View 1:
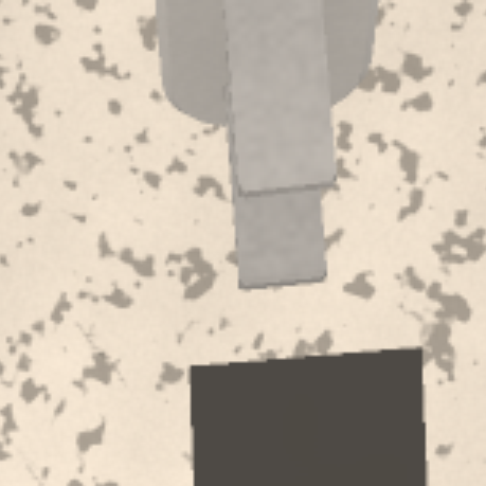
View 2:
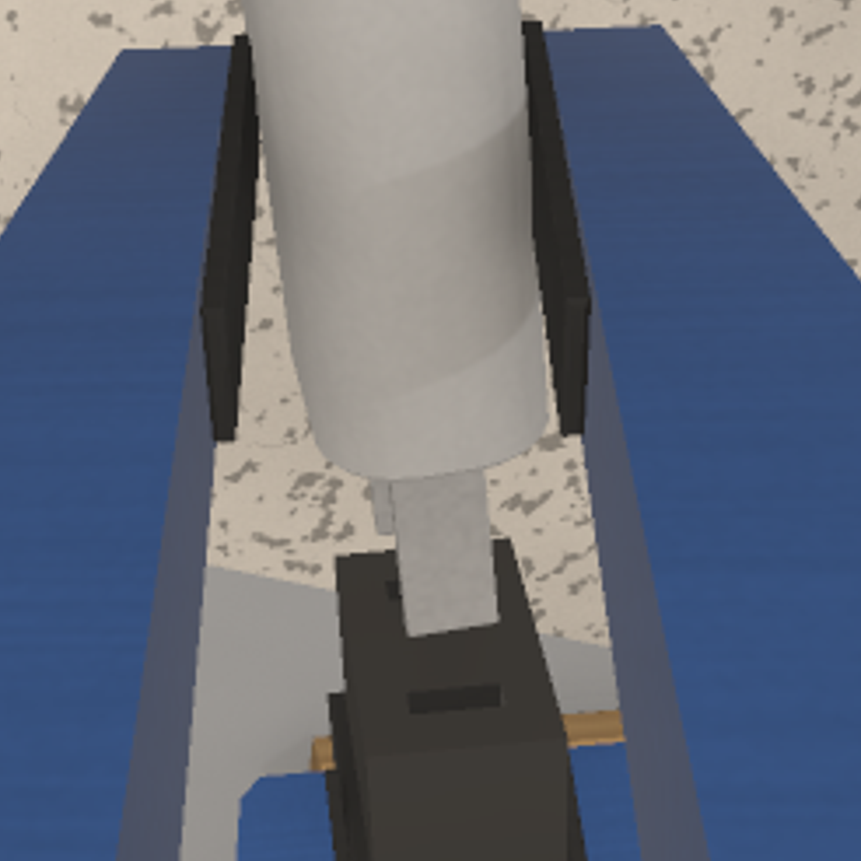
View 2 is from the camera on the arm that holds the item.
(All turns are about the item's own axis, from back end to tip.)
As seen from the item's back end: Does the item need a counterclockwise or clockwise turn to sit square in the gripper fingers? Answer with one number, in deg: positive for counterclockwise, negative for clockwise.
-9
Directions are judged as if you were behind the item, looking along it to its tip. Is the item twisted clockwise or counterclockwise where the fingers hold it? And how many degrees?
9 deg counterclockwise
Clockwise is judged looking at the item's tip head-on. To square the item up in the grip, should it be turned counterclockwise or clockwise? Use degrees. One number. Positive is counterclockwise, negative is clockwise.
+9
